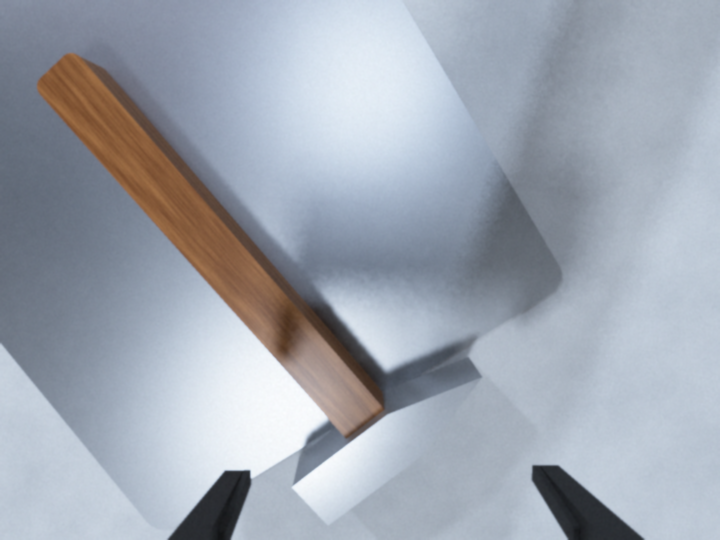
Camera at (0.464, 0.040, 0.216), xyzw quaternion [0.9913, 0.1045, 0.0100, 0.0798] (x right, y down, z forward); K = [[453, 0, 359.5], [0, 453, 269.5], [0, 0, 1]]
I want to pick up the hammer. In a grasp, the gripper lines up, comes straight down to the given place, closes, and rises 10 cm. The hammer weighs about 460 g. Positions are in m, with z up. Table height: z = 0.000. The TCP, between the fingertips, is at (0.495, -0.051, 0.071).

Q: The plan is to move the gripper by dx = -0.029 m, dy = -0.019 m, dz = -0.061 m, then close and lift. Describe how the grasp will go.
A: A finger hits the hammer on the way in.
